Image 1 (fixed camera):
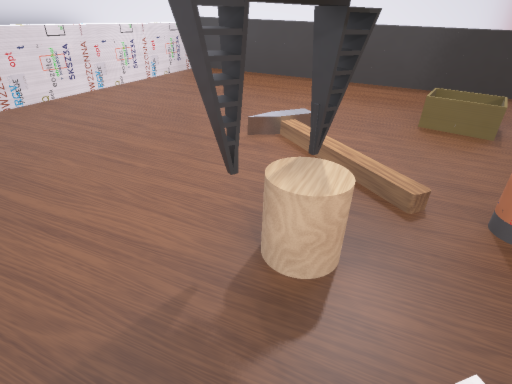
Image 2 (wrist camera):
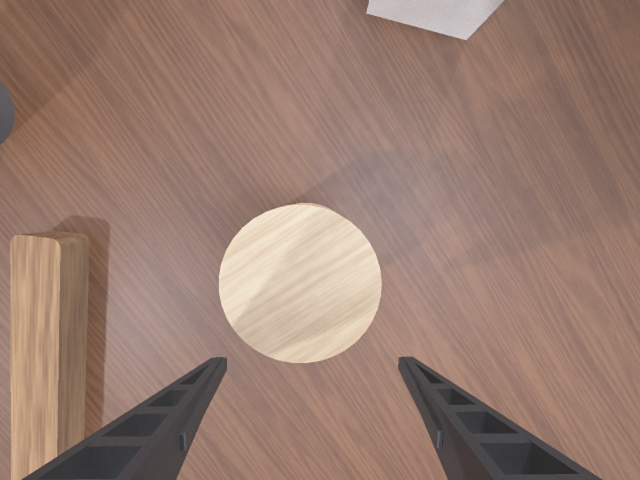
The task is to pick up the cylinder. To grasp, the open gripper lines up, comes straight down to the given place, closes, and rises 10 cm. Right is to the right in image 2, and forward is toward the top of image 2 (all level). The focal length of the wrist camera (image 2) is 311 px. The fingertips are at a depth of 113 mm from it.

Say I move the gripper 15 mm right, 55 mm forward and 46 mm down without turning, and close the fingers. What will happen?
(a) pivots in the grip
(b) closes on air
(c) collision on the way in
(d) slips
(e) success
c

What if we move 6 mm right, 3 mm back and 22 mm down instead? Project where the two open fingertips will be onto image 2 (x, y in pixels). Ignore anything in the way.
(254, 343) and (397, 343)

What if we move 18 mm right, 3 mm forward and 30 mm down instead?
(284, 321) and (419, 321)
